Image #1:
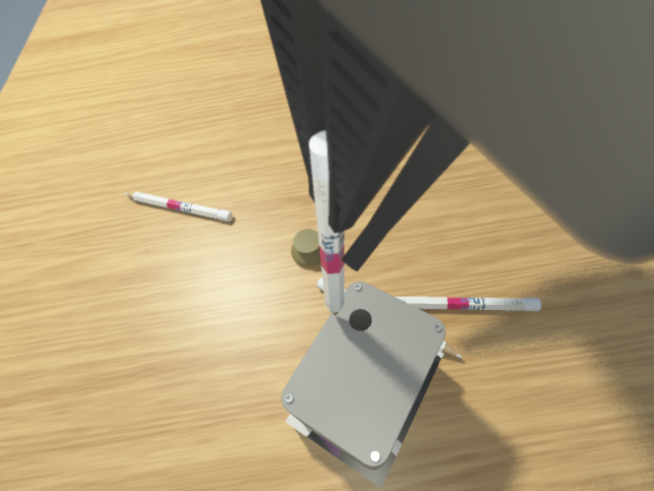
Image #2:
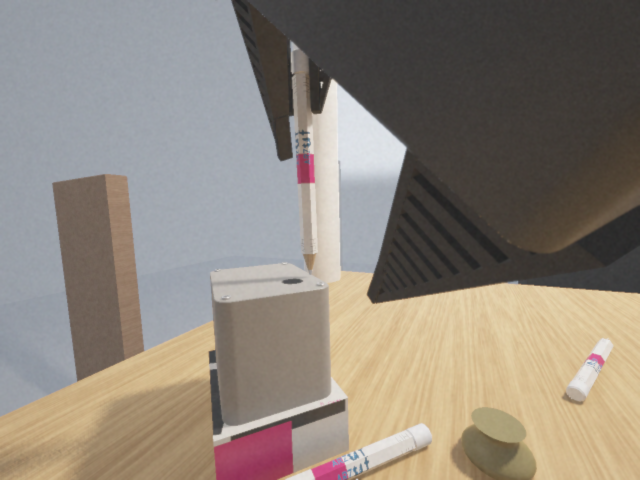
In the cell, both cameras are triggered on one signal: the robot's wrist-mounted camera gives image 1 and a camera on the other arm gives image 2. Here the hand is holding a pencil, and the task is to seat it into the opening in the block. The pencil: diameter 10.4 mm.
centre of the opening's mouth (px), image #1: (360, 319)
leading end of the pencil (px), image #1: (335, 315)
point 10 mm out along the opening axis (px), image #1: (360, 313)
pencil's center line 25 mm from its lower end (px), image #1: (334, 295)
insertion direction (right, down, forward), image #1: [0.10, 0.52, 0.85]
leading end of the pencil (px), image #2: (310, 274)
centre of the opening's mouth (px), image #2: (292, 281)
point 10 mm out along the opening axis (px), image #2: (291, 264)
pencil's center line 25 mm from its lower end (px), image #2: (308, 235)
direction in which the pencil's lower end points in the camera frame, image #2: [0.04, 0.98, 0.17]
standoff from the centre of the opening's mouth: 1 mm
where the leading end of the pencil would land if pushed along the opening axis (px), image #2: (310, 276)
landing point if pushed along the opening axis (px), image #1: (335, 315)
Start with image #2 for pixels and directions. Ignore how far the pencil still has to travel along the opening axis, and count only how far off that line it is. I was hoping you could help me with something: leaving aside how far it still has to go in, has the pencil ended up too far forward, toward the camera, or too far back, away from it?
back
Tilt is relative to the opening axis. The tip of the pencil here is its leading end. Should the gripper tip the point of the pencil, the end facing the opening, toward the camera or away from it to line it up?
Toward the camera
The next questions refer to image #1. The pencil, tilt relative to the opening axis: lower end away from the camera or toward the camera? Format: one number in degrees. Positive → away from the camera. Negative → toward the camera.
-1.4
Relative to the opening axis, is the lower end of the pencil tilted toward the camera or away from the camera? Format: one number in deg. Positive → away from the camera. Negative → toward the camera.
-1.4
